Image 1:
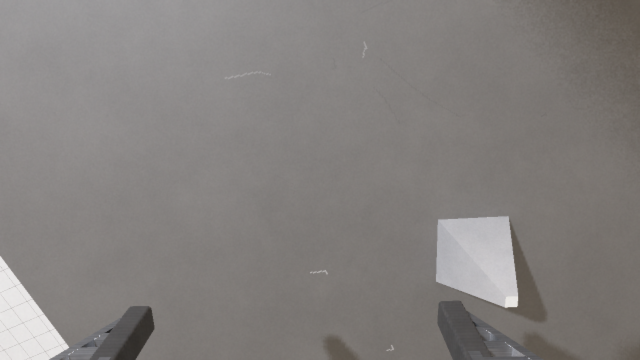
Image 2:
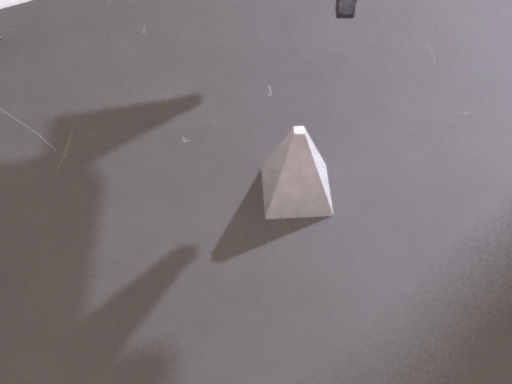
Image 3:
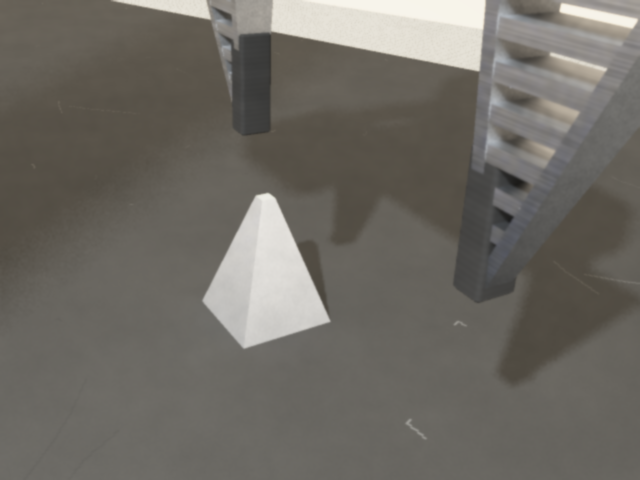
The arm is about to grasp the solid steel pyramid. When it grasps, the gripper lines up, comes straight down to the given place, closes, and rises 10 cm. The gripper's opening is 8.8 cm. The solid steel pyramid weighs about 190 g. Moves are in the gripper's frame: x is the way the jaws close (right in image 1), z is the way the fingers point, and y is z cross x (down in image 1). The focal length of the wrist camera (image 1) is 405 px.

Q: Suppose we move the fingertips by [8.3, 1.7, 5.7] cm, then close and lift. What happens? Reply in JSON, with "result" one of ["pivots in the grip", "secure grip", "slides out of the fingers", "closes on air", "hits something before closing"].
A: {"result": "secure grip"}

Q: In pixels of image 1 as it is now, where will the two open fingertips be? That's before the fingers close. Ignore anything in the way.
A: [389, 268] and [583, 265]

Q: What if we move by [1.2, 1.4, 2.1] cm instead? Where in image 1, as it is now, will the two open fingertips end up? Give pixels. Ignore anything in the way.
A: [213, 313] and [452, 309]

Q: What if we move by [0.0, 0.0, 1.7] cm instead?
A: [172, 286] and [424, 282]
